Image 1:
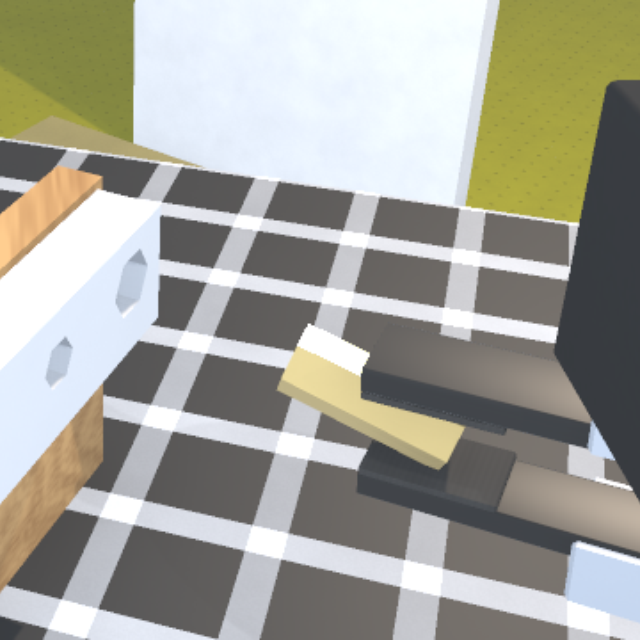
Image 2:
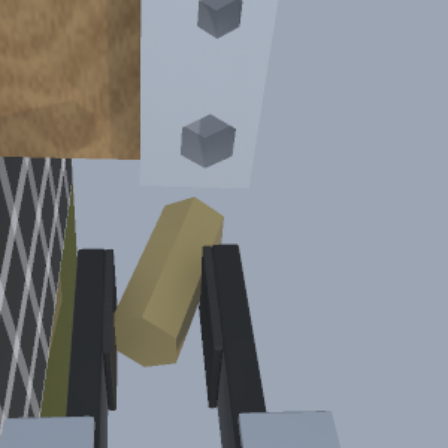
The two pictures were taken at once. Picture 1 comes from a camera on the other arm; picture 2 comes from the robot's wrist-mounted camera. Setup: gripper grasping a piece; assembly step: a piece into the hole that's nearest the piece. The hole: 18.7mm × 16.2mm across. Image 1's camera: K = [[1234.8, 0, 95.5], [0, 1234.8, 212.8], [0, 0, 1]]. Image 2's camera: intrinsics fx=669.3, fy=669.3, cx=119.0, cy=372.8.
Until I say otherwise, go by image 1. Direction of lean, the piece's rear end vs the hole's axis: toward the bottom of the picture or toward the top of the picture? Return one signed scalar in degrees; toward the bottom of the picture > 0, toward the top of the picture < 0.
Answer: +10

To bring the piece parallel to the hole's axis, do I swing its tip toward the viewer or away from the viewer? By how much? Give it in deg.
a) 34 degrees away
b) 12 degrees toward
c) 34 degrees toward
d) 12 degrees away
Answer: d

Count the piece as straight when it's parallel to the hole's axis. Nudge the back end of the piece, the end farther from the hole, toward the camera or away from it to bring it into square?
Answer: Toward the camera

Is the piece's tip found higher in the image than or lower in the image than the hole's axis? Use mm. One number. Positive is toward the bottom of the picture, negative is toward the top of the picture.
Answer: +6

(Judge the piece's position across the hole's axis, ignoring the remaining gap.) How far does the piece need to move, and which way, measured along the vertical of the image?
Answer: 6 mm toward the top

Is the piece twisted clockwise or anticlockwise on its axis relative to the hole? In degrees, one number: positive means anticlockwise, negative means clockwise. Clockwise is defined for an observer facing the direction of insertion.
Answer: +2

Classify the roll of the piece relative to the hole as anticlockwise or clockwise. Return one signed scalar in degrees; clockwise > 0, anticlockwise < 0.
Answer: -2

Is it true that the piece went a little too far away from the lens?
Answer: No
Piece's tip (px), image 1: (292, 356)
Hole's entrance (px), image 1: (131, 283)
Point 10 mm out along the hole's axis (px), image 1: (167, 293)
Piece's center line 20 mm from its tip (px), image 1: (369, 395)
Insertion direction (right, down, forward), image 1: [-0.88, -0.23, 0.41]
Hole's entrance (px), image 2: (207, 142)
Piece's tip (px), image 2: (193, 224)
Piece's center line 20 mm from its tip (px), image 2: (171, 277)
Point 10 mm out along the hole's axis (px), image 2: (208, 160)
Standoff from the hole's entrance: 46 mm
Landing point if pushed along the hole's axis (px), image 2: (193, 128)
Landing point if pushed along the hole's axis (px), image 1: (124, 306)

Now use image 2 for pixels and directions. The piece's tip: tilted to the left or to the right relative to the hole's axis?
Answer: Right

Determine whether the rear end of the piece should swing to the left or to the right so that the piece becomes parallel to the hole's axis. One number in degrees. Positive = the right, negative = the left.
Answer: +16
